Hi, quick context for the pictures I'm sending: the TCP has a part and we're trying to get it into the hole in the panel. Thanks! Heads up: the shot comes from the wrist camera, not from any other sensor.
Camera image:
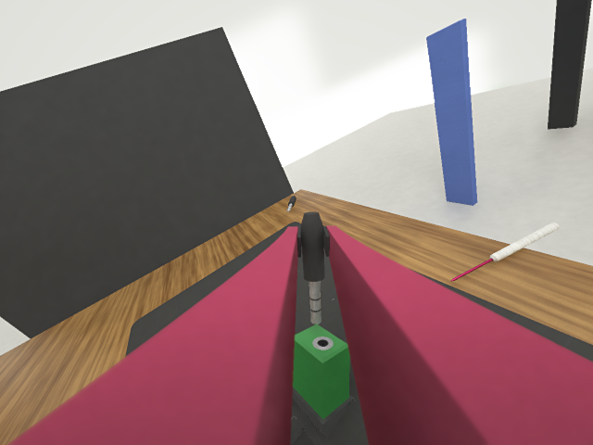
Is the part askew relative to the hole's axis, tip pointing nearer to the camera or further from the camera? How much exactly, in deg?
3.8 degrees further
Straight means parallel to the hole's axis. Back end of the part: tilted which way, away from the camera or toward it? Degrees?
Toward the camera, 3.8°
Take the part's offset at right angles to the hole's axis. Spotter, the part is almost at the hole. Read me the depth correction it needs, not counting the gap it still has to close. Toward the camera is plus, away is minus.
+3.1 mm
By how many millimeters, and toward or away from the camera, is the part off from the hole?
3.1 mm away from the camera.
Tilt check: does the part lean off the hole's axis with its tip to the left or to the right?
right
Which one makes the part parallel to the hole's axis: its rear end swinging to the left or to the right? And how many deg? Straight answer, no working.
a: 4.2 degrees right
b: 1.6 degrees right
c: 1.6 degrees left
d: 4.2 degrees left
b
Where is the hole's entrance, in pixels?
[322, 343]
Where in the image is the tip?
[316, 322]
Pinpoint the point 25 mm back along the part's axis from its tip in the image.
[314, 284]
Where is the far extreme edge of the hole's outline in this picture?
[322, 339]
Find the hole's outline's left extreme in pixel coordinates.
[317, 343]
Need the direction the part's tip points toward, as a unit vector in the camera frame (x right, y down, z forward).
[0.05, 0.97, 0.24]
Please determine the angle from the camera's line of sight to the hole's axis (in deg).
54.1
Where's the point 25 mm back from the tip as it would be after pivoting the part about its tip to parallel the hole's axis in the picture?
[315, 283]
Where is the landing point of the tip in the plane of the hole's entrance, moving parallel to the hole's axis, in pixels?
[316, 339]
